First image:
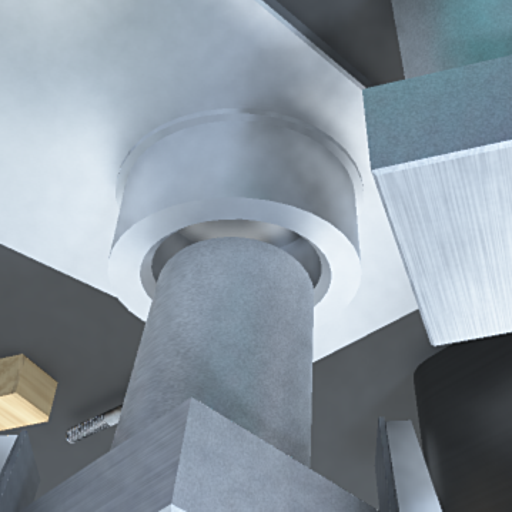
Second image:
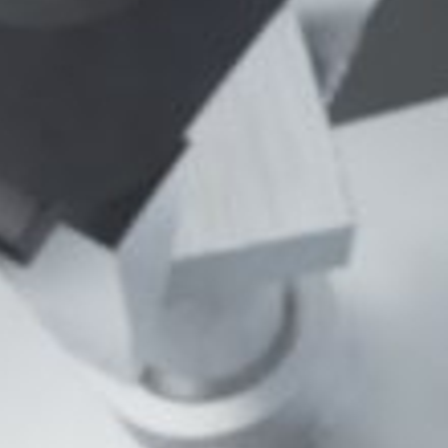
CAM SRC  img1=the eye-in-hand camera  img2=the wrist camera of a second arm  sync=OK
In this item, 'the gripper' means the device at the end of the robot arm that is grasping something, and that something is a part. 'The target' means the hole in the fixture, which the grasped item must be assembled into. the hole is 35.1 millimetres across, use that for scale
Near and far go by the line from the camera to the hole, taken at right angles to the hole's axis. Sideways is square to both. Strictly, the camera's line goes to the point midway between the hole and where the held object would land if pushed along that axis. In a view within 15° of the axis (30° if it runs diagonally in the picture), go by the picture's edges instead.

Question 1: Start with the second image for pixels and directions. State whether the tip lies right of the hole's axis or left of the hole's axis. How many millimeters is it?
0 mm

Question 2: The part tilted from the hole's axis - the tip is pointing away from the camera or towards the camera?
Away

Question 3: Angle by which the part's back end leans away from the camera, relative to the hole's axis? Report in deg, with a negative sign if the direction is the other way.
-7

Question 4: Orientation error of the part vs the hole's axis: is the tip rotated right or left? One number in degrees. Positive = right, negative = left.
-8

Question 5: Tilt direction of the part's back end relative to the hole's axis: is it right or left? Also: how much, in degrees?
Right, 8 degrees

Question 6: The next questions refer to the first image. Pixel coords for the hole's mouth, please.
(237, 279)

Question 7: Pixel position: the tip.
(236, 296)

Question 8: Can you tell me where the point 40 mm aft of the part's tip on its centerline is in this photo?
(208, 485)

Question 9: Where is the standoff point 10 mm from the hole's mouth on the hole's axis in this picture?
(234, 322)

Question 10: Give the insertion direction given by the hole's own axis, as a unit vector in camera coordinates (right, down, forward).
[-0.06, -0.69, 0.72]

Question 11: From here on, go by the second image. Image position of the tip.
(201, 304)

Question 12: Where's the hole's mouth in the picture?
(204, 313)

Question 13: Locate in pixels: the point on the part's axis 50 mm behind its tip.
(194, 166)

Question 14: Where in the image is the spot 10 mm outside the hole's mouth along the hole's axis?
(194, 289)

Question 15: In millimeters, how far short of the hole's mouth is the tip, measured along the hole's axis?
4 mm

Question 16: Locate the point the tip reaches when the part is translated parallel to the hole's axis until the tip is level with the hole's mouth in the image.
(205, 314)

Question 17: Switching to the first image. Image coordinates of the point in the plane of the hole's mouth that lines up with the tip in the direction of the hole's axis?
(237, 278)
